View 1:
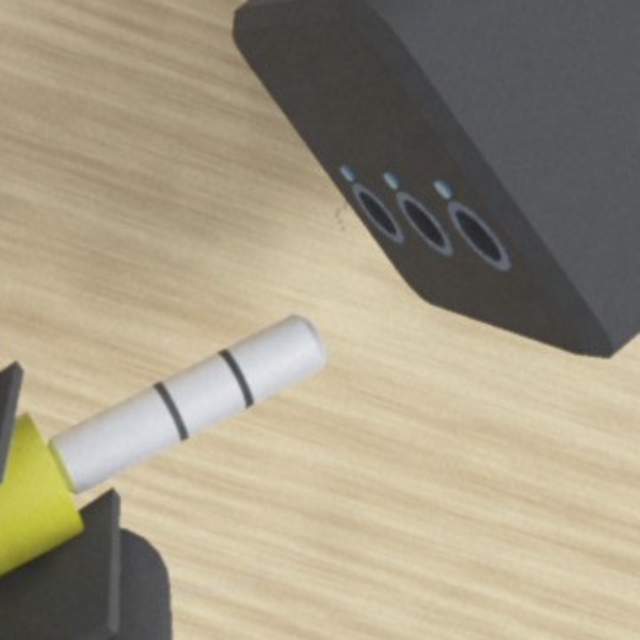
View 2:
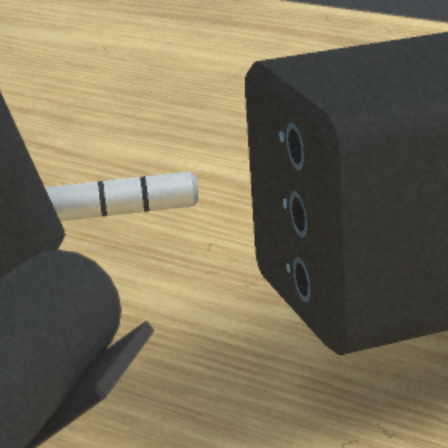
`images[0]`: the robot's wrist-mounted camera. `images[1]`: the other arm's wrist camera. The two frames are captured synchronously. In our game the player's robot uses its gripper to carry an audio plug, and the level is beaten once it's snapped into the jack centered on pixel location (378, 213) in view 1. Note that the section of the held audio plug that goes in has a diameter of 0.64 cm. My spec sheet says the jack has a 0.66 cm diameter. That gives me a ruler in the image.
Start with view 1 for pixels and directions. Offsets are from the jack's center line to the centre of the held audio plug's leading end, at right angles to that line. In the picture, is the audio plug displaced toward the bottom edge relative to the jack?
Yes
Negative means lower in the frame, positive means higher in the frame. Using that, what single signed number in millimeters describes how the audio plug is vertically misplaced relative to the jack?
-6.2 mm
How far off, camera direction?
21.2 mm too close to the camera.
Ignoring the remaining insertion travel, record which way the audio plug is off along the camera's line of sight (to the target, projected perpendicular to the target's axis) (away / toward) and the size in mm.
Toward, 21.2 mm
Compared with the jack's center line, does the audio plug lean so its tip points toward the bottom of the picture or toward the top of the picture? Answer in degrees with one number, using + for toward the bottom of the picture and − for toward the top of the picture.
11.6
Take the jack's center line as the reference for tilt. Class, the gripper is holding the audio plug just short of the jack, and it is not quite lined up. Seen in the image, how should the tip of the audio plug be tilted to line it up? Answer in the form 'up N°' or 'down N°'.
up 11.6°
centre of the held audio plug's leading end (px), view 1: (315, 337)
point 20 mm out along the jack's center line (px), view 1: (248, 317)
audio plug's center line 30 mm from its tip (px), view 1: (55, 470)
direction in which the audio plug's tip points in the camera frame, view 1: [0.89, -0.42, 0.16]
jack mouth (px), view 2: (301, 279)
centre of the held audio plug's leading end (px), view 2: (197, 188)
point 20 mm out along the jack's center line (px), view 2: (202, 300)
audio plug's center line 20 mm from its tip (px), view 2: (85, 200)
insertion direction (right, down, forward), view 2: [0.92, -0.19, 0.34]
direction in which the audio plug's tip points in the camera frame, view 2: [0.98, -0.12, 0.15]
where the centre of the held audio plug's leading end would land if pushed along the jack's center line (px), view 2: (294, 170)
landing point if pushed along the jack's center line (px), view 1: (453, 224)
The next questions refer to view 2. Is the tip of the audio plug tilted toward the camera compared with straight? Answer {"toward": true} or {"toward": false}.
{"toward": true}
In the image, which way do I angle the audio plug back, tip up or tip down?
Tip up
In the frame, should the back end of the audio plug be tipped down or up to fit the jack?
down
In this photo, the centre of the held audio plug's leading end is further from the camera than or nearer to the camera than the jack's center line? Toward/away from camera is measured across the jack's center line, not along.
nearer
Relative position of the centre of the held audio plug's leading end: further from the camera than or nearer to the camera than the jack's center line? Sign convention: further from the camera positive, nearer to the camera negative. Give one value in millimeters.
-8.4
